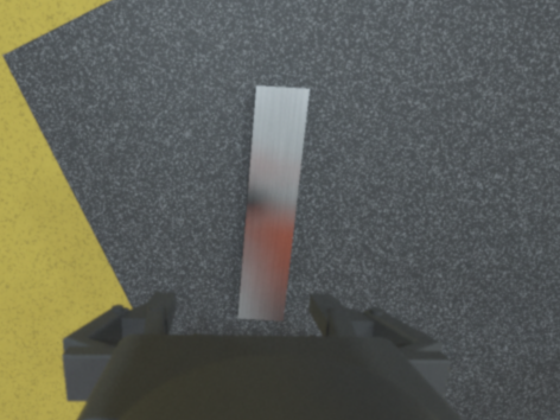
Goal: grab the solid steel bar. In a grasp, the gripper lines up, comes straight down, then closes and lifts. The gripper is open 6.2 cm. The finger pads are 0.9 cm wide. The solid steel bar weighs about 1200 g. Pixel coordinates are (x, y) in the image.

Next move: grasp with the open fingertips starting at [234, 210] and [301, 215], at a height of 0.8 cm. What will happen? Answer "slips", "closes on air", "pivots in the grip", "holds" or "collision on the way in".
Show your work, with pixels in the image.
Way in: clear.
The fingers overlap it by 0.8 cm from their tips.
Width at the pads: 4.3 cm
Once gripped, the pads press on it head-on.
Weight: about 1200 g
Center of mass: [269, 211], 0.2 cm horizontally from the middle of where it's gripped
The pads can hold that.
Answer: holds
